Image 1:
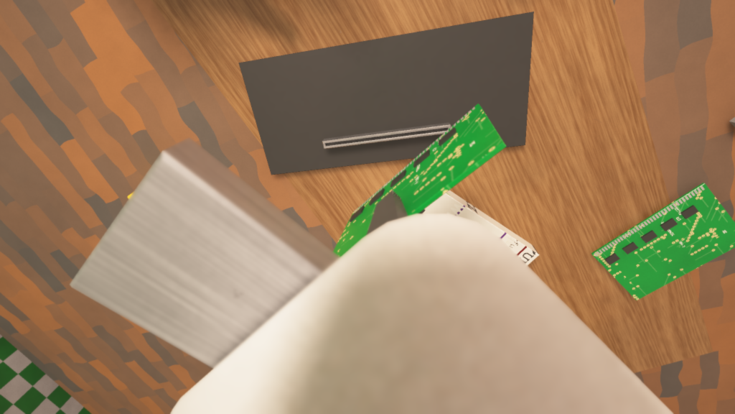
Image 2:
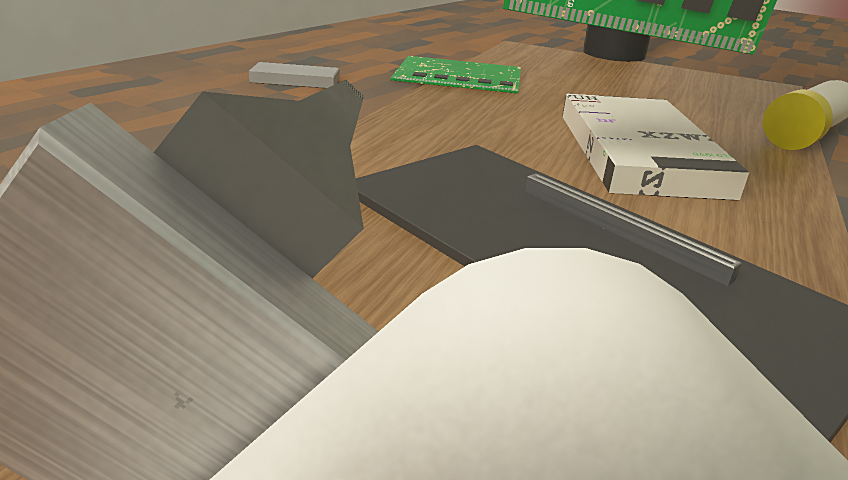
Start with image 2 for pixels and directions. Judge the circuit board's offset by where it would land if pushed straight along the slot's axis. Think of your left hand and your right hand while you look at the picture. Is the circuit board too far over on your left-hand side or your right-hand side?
It's too far over on the left-hand side.
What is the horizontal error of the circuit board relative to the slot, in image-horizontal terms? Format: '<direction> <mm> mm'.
left 12.4 mm
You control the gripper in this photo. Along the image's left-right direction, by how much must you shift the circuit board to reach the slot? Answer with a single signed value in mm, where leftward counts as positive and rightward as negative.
-12.4 mm
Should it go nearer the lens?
Yes
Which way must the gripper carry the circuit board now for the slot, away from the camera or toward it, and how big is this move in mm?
Toward the camera, 6.8 mm.
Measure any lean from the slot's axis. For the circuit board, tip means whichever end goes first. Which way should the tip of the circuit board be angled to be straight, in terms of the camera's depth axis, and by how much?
Toward the camera, 3.6°
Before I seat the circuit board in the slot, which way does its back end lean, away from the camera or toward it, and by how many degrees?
Toward the camera, by 3.6 degrees.
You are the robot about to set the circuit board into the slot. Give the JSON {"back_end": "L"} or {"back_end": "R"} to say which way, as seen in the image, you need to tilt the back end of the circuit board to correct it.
{"back_end": "L"}
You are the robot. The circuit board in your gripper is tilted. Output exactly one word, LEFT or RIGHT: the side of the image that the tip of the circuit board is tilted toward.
LEFT
